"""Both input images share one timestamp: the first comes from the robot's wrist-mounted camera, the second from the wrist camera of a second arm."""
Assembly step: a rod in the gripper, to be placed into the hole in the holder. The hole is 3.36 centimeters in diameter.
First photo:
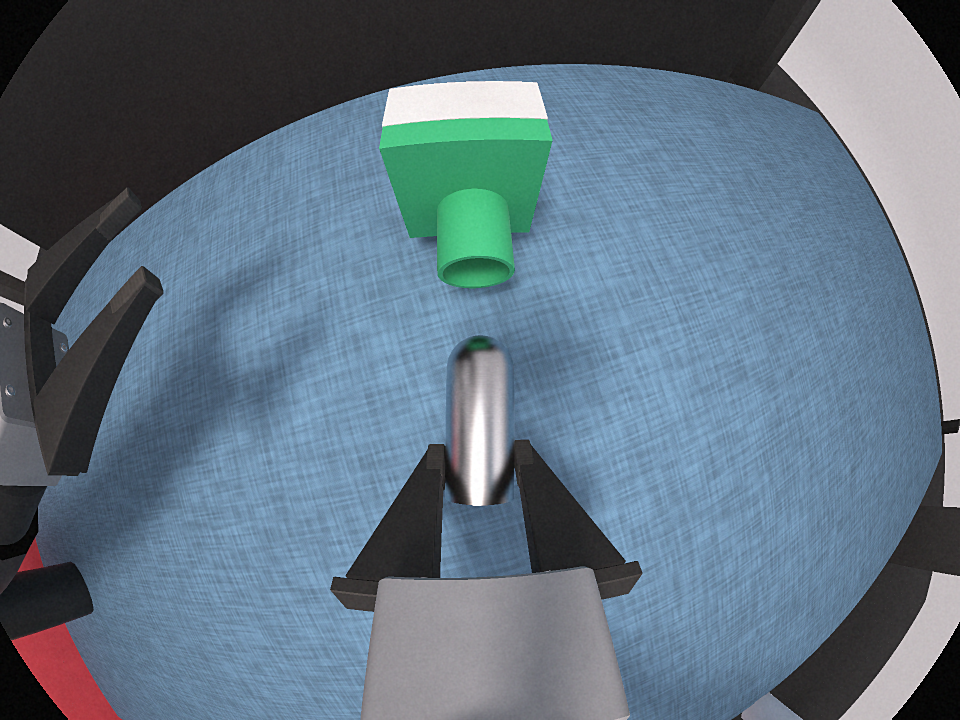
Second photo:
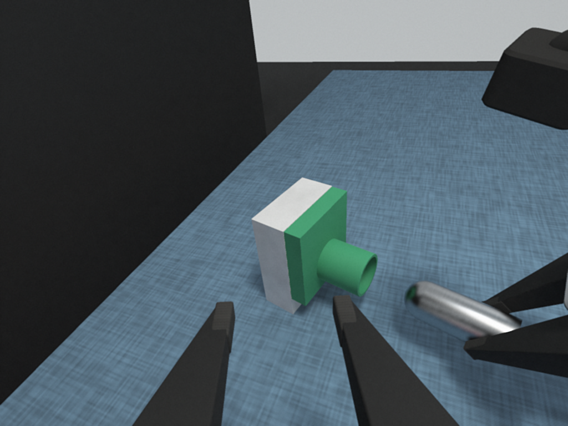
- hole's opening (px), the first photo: (476, 273)
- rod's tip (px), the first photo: (480, 336)
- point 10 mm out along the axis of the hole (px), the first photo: (477, 291)
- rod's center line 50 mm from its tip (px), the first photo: (479, 443)
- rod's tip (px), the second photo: (406, 291)
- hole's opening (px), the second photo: (368, 275)
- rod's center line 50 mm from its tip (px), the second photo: (472, 322)
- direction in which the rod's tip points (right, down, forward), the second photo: [-0.77, -0.31, 0.56]
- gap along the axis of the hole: 33 mm
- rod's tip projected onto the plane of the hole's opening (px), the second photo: (368, 276)
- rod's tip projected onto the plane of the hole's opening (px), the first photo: (477, 274)
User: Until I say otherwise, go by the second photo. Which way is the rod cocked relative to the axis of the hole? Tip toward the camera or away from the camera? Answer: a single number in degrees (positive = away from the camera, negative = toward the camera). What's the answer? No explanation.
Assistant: +3
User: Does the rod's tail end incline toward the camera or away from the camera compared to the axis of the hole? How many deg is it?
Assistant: toward, 3°
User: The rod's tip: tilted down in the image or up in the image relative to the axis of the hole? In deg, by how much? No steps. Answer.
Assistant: up, 2°
